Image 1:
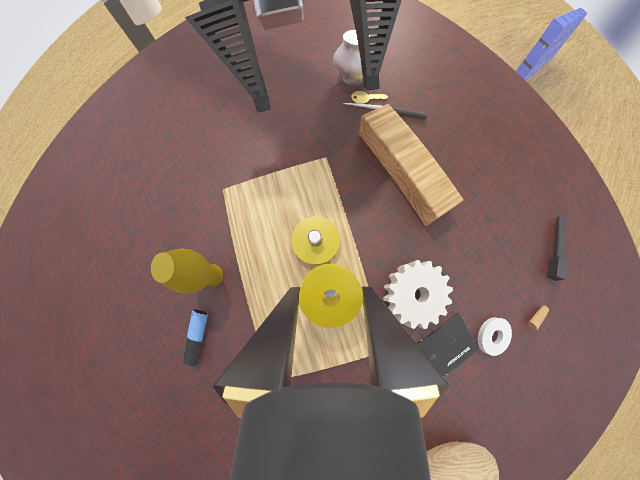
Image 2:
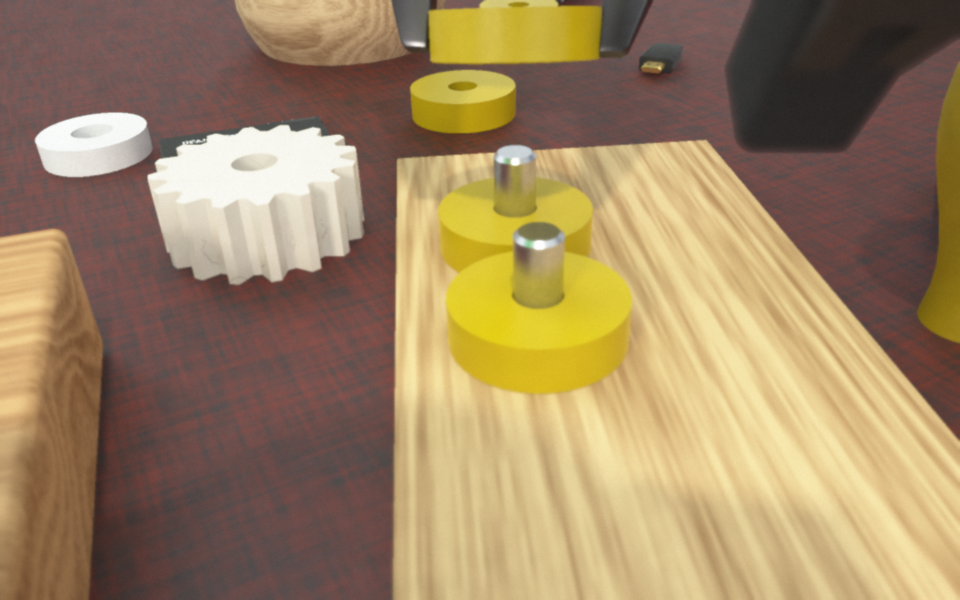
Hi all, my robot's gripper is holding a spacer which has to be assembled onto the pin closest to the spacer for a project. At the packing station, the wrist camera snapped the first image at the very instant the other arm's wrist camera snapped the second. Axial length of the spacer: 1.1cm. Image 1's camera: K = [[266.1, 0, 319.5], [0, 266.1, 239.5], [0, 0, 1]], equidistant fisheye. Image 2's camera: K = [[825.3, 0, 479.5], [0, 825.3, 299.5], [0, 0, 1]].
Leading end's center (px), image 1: [330, 293]
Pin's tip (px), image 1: [330, 290]
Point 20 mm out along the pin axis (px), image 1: [330, 290]
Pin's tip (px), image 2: [514, 151]
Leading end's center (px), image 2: [515, 60]
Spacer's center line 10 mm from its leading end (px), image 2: [514, 13]
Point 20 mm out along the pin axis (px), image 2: [514, 68]
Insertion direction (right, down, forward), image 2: [0.03, 0.84, 0.54]
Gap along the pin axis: 21 mm
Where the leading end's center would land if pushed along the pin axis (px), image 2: [515, 148]
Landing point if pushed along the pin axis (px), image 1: [330, 292]
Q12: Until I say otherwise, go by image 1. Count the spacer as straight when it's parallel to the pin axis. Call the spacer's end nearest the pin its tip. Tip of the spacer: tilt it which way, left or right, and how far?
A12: 2° to the right
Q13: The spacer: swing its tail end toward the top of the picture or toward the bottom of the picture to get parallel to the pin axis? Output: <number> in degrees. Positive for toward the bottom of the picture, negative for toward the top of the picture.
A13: -14
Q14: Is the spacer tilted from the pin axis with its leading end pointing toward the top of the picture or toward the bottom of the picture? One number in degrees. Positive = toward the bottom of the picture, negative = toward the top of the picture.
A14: -14
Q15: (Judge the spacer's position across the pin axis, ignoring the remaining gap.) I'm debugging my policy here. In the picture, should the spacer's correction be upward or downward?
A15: Upward
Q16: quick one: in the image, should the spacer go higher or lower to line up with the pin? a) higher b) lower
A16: a
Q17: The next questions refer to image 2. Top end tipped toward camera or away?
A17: away
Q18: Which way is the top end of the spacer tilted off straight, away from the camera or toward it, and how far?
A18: Away from the camera, 14 degrees
